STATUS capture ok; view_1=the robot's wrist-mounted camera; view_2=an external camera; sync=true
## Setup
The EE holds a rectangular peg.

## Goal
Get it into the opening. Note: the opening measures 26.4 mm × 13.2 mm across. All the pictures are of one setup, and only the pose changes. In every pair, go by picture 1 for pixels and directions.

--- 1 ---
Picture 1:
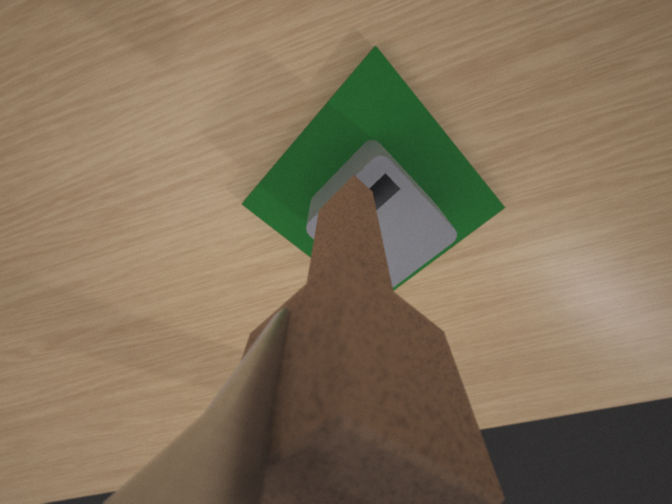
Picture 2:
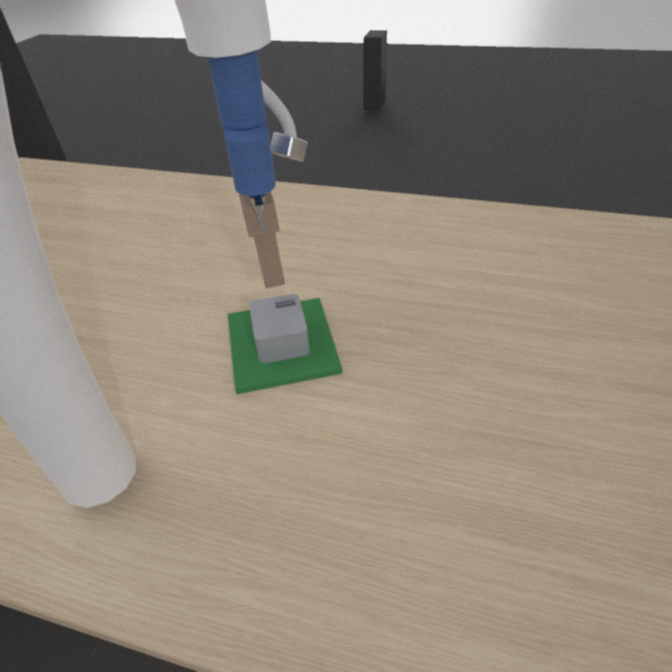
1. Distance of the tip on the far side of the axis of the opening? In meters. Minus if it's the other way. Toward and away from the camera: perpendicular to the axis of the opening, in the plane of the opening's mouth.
-0.010
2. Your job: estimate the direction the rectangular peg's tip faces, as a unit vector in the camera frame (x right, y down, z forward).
[0.02, -0.55, 0.84]

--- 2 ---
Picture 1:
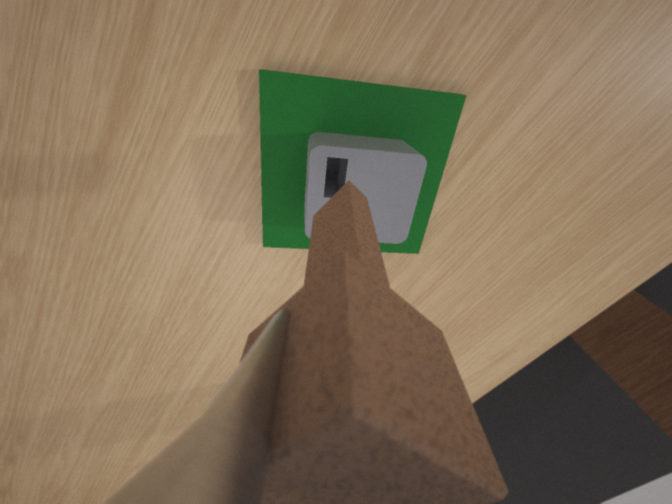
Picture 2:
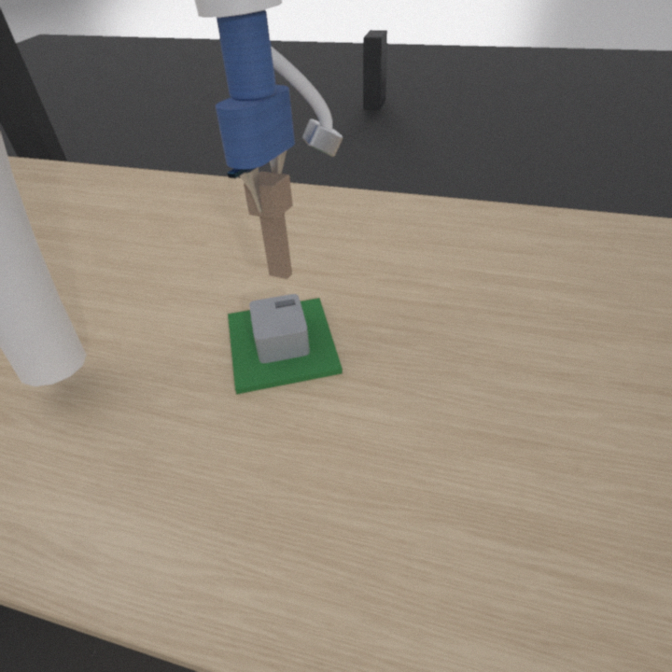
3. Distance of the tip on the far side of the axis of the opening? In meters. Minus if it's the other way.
-0.001
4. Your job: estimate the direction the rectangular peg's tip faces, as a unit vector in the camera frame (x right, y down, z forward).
[-0.01, -0.52, 0.85]

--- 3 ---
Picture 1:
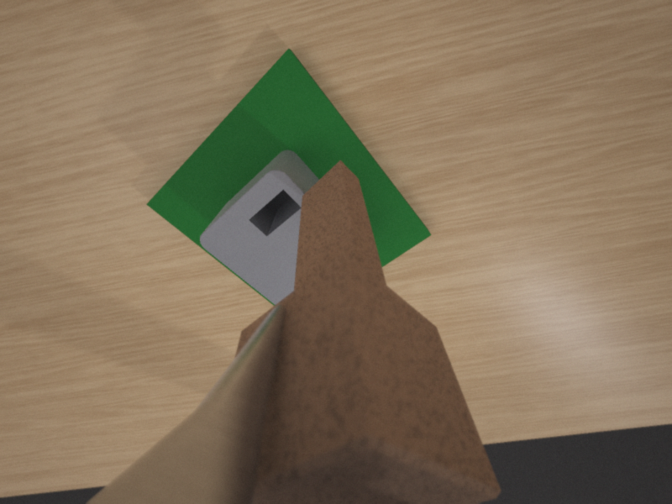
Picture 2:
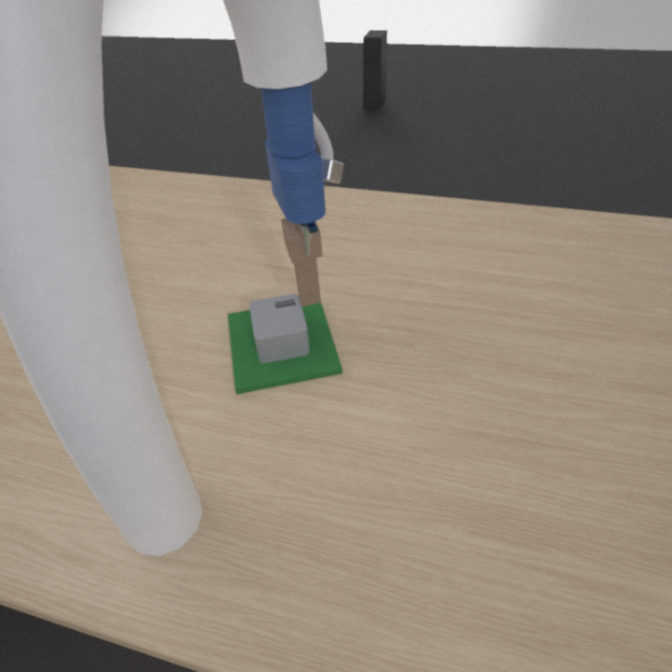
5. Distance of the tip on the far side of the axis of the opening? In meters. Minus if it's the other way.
-0.023
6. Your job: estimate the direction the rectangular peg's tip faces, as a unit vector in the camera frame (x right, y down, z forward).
[-0.05, -0.61, 0.79]
